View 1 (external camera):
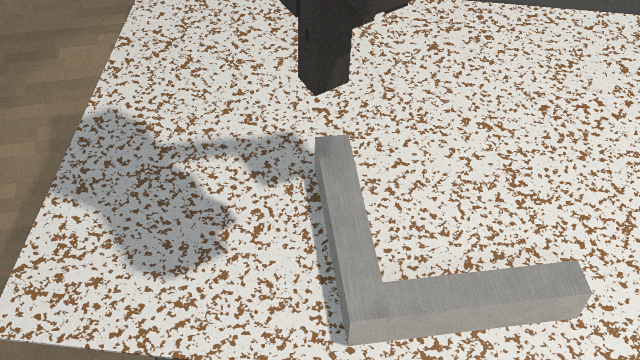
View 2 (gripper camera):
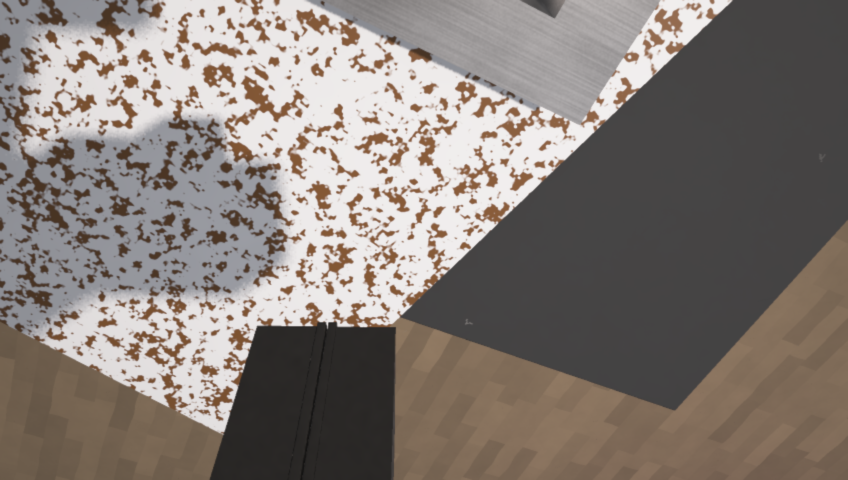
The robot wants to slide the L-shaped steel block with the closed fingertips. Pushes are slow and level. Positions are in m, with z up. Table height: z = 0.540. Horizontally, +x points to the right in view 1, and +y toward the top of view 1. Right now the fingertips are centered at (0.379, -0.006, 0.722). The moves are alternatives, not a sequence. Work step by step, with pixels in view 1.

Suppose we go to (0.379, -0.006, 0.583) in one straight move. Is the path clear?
Path of the gripper's tip: (323, 81) to (318, 227)
Height above the table: 0.182 m to 0.043 m
Nothing is in the way.
Answer: Yes

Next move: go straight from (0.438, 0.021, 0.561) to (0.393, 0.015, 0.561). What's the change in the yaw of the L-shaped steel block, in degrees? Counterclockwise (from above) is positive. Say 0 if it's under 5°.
Center of mass: (407, 262)
Path: (395, 216) to (336, 222)
Looking along the push, its line passes 0.039 m right of the center of mass.
Pushing on the right turns it counterclockwise.
Answer: 14
